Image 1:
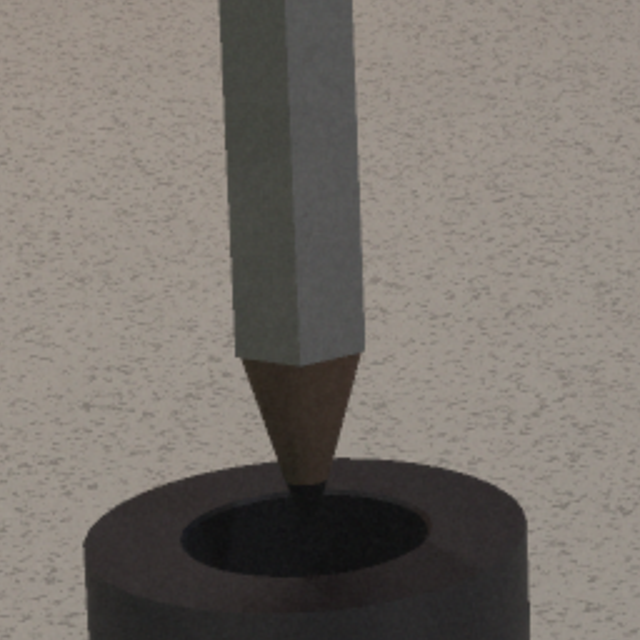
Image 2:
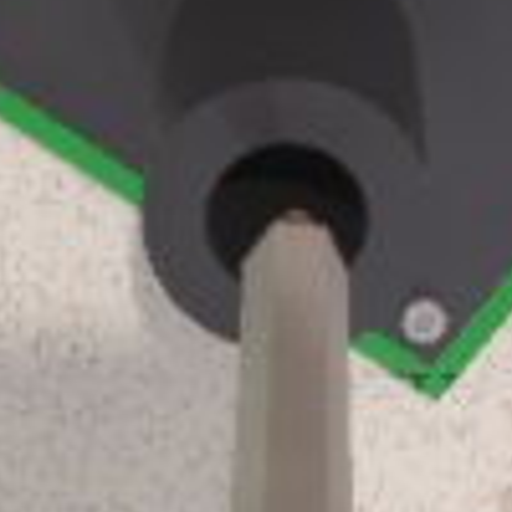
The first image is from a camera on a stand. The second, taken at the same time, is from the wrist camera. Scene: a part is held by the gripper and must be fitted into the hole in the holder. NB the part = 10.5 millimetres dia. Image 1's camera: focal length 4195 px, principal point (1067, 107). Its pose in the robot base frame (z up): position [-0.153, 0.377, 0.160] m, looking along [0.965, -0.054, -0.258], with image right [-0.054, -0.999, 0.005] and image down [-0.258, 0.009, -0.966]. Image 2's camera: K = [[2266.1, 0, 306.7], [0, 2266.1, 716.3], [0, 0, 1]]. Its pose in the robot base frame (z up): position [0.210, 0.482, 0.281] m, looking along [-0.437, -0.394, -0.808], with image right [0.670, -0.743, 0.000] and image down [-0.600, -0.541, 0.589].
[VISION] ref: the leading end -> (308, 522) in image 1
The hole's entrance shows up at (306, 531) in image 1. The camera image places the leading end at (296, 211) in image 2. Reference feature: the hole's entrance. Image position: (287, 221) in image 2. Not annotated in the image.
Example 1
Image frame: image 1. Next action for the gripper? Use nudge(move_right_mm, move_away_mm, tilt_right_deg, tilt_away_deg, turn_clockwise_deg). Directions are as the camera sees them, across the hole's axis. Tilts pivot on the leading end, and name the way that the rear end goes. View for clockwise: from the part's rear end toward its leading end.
nudge(-0.1, -1.6, 0, 0, 0)
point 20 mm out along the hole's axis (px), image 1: (294, 267)
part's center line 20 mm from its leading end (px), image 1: (297, 259)
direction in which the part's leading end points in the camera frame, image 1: [-0.01, 0.96, 0.26]
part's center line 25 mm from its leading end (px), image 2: (295, 316)
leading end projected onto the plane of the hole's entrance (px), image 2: (296, 210)
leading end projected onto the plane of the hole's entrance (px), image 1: (308, 524)
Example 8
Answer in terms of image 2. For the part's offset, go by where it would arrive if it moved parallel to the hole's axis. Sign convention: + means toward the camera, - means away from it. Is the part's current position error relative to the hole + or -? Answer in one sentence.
The error is +.
